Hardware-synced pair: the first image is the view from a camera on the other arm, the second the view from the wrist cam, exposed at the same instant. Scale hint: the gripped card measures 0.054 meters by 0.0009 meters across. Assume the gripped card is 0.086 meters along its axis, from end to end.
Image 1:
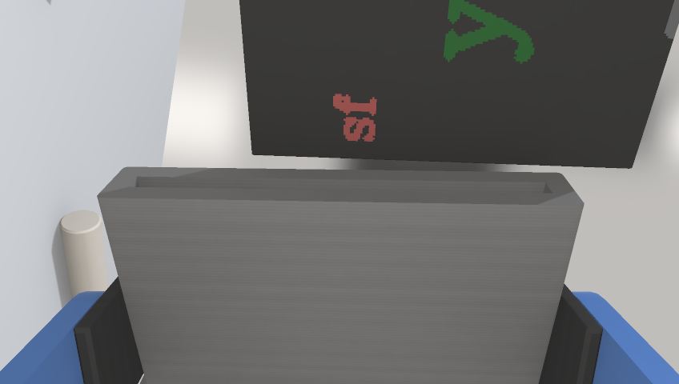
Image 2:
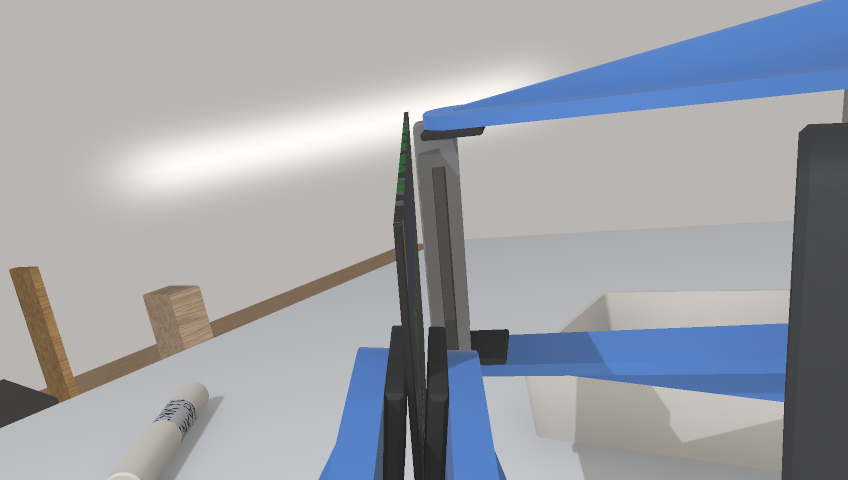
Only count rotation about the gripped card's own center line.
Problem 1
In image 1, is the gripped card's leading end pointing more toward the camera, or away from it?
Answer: Away

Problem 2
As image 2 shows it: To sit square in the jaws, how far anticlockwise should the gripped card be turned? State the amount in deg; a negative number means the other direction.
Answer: -5.5

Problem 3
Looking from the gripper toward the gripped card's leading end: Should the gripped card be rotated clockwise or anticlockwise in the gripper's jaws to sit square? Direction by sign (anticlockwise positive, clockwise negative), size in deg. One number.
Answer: -5.5

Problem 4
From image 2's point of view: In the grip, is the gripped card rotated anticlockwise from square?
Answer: Yes
